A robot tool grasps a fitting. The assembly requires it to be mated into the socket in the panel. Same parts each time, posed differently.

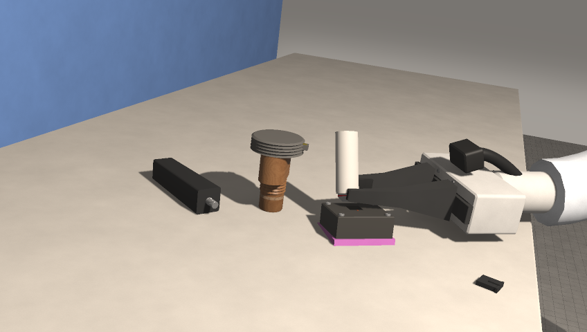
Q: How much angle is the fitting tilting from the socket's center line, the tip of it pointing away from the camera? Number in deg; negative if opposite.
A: -15

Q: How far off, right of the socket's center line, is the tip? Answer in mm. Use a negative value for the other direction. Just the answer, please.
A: -8
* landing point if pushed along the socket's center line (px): [347, 205]
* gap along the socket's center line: 4 mm

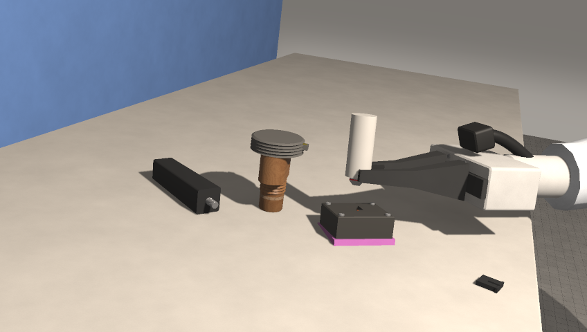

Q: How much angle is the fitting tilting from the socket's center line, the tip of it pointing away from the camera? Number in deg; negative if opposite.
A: 0

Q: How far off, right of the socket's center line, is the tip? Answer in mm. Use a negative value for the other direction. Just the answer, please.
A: 0
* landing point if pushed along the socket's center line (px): [354, 206]
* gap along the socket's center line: 24 mm

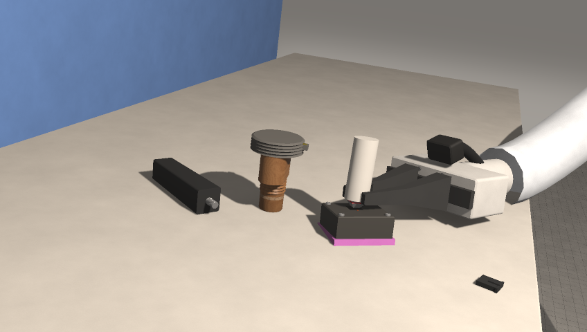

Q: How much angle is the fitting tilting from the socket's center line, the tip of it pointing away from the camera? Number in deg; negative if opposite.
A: 0

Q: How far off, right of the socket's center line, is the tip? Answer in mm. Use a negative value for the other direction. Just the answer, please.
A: 1
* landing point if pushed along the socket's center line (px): [354, 207]
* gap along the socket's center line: 0 mm

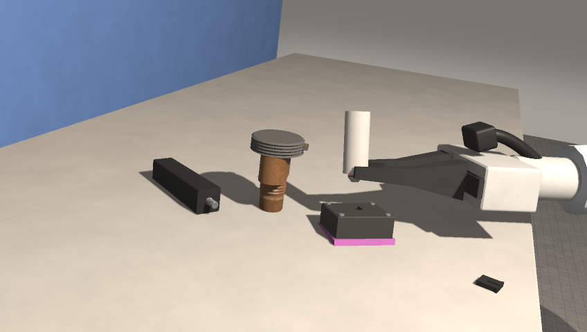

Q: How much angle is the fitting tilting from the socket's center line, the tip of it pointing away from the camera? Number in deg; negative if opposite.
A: -6

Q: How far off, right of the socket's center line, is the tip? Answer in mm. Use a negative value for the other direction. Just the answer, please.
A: -2
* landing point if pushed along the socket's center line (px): [352, 205]
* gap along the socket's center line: 26 mm

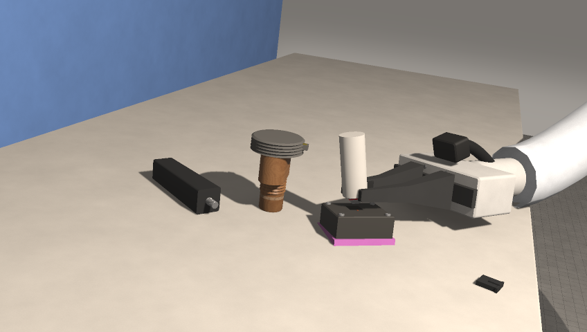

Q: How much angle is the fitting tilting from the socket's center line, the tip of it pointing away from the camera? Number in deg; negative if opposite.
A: 6

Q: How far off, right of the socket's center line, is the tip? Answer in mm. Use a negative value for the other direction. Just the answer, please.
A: 1
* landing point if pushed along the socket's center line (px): [354, 207]
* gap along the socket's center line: 5 mm

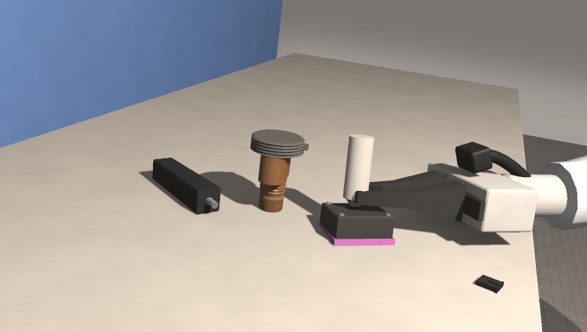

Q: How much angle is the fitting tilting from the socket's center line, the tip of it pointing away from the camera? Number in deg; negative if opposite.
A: 0

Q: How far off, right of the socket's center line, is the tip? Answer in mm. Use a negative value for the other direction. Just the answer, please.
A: 0
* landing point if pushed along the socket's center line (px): [354, 207]
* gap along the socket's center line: 2 mm

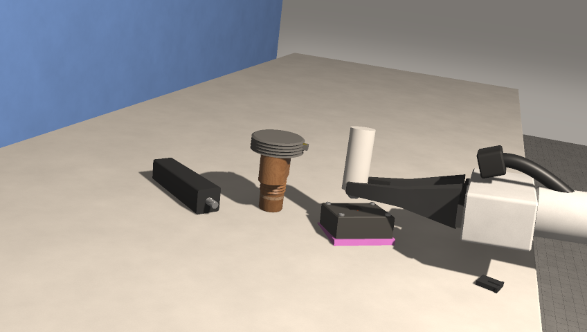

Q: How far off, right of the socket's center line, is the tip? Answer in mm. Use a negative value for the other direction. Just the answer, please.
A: -3
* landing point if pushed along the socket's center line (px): [351, 207]
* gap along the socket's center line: 10 mm

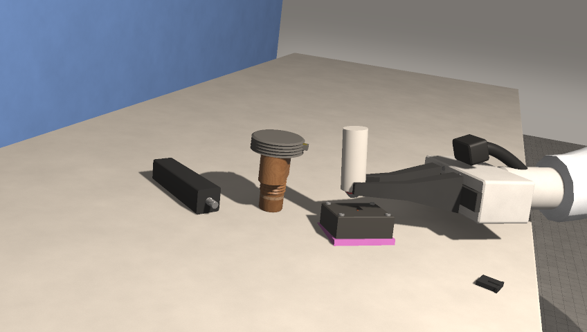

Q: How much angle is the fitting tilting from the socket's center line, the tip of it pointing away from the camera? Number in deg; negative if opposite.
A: 4

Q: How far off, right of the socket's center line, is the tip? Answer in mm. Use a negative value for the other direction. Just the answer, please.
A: -3
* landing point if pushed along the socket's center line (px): [351, 205]
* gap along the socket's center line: 10 mm
